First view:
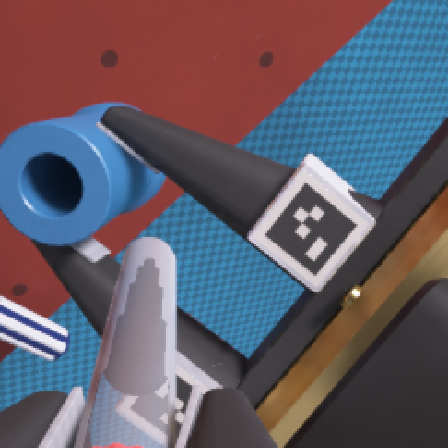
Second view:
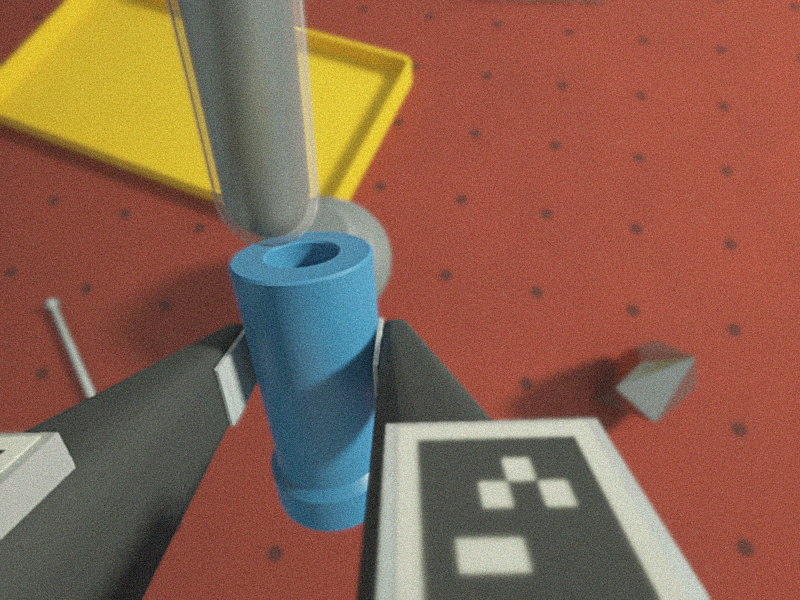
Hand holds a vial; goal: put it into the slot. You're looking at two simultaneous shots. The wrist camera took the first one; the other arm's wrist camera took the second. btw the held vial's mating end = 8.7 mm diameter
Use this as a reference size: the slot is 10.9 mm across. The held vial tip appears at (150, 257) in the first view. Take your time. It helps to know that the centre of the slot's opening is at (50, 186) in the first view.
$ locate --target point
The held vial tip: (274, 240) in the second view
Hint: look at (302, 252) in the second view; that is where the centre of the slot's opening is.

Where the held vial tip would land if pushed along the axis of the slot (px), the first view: (160, 245)
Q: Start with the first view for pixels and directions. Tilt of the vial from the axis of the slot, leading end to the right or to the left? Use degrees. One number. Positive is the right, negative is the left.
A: -9.3
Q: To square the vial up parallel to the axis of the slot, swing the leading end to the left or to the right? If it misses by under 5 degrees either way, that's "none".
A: Right
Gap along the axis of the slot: 9 mm
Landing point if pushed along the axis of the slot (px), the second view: (291, 325)
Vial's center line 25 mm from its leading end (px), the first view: (144, 302)
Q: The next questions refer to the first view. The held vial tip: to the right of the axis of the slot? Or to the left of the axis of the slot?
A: Right
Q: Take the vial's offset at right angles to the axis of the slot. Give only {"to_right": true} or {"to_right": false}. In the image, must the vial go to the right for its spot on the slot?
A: {"to_right": false}
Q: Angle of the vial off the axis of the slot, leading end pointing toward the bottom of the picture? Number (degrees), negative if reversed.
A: -1.4
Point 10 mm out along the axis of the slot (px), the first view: (31, 194)
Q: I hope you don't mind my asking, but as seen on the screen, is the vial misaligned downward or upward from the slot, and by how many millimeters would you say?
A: Downward, 10 mm
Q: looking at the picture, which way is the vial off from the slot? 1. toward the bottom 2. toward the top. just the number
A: 1
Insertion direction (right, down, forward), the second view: [0.04, 0.88, 0.47]
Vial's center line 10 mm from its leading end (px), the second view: (257, 128)
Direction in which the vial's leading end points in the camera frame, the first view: [-0.14, -0.40, 0.91]
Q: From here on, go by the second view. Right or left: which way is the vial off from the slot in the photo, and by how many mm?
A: Left, 3 mm
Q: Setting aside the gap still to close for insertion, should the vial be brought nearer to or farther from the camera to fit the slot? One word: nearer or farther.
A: farther
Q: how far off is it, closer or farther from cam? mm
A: closer, 21 mm
